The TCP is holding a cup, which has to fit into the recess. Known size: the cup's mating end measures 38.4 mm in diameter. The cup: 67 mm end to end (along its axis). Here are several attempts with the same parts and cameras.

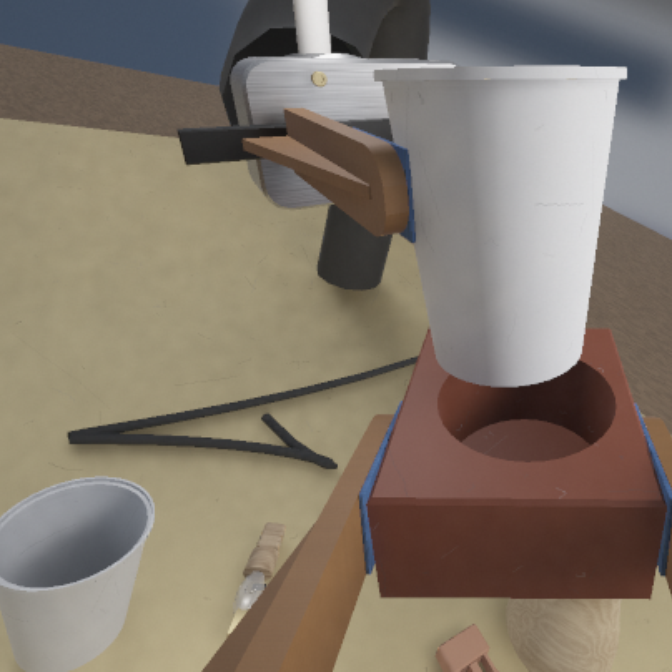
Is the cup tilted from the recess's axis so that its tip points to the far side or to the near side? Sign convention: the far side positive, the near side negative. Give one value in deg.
-3
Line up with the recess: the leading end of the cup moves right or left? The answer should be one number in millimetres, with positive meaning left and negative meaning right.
-5
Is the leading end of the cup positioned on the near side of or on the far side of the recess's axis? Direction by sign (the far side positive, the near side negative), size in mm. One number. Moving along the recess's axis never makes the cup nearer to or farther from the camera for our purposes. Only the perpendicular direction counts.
7
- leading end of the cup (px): (508, 345)
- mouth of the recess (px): (526, 395)
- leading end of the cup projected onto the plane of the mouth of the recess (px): (508, 378)

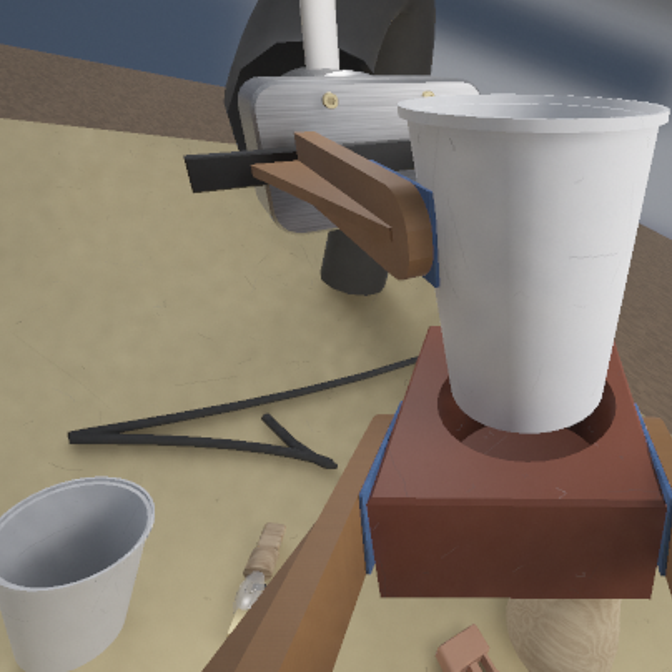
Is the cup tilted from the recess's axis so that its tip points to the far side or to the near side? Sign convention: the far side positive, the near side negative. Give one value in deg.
0
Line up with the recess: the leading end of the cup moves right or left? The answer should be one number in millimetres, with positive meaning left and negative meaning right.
0
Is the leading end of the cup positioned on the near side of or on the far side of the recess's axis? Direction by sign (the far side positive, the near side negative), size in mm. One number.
0
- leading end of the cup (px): (527, 381)
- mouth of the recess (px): (526, 395)
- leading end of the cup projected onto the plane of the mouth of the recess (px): (526, 395)

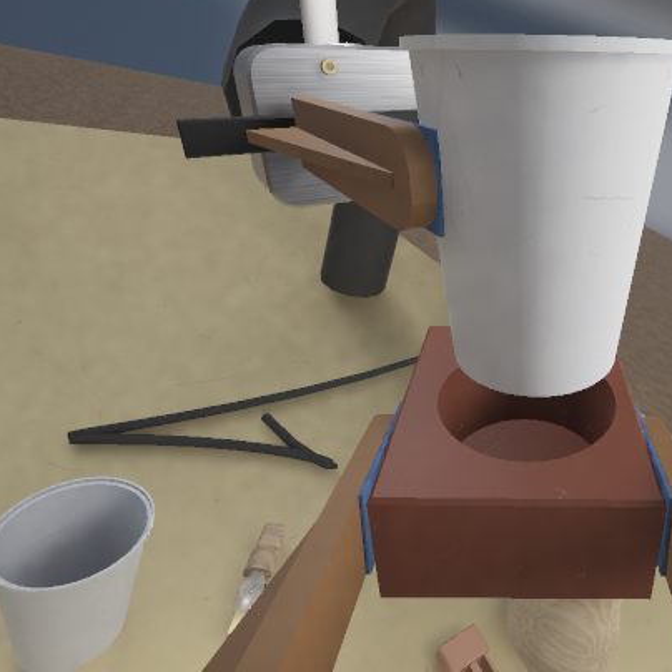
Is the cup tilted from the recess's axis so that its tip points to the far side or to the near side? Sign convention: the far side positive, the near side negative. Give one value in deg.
0
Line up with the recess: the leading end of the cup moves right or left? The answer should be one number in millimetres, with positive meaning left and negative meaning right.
2
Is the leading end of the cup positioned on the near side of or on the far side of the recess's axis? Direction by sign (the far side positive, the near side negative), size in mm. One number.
-2
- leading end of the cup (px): (534, 347)
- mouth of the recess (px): (526, 395)
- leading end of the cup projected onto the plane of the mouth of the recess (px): (533, 400)

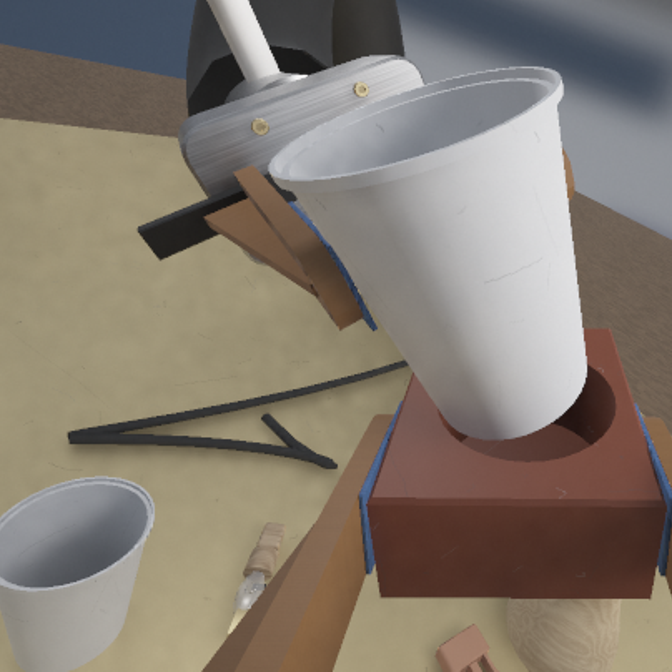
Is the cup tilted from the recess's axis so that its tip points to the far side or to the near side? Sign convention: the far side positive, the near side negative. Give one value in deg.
10
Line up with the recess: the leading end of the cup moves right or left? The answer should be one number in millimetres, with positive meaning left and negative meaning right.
-4
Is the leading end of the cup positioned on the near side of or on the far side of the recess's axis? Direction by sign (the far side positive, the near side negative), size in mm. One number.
-1
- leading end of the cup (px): (511, 376)
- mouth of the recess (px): (526, 395)
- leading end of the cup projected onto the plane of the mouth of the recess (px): (511, 397)

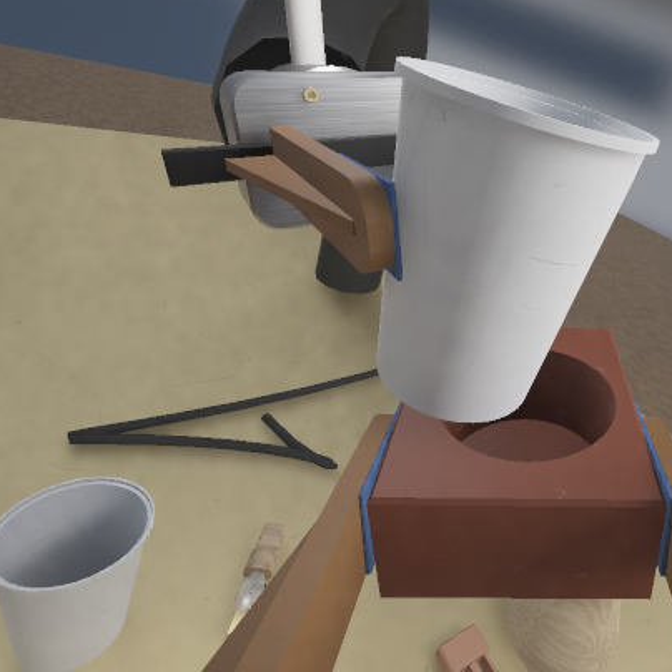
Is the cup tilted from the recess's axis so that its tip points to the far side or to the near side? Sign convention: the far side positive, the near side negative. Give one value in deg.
2
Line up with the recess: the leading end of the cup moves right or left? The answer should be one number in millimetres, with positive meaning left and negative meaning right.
-18
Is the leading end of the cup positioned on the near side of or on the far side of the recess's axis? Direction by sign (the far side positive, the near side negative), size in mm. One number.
1
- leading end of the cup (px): (454, 368)
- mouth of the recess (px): (526, 395)
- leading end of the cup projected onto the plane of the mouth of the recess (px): (456, 394)

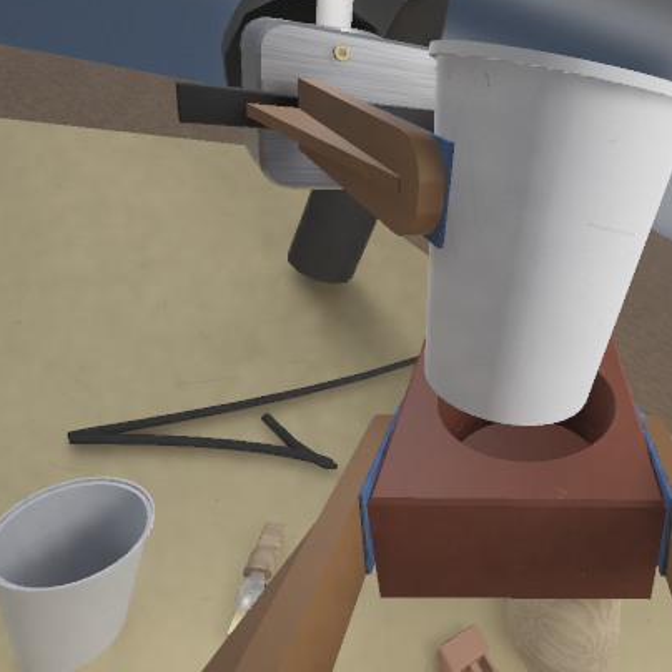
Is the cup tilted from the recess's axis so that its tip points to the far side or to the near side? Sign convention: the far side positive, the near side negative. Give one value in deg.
-6
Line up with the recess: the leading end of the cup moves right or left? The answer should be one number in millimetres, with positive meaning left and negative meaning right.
-5
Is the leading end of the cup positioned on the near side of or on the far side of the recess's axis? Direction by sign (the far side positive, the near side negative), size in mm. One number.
-8
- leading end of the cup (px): (507, 375)
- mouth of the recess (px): (526, 395)
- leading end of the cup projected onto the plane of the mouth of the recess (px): (507, 415)
